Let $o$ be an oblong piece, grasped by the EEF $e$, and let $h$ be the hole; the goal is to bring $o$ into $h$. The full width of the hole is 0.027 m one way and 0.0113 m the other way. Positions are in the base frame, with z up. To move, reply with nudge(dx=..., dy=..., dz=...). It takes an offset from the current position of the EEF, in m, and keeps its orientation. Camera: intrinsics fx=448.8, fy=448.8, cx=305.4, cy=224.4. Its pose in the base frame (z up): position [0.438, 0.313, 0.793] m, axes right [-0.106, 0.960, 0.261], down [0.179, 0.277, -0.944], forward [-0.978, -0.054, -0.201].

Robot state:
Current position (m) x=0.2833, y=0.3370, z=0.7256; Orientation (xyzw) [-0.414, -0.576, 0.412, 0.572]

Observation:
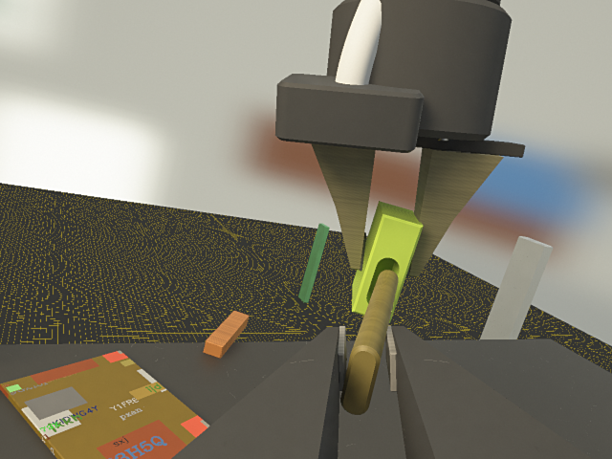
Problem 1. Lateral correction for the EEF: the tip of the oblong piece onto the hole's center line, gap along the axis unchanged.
nudge(dx=0.0000, dy=-0.0008, dz=0.0014)
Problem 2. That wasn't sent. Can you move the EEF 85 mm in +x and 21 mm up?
nudge(dx=0.0850, dy=0.0000, dz=0.0210)
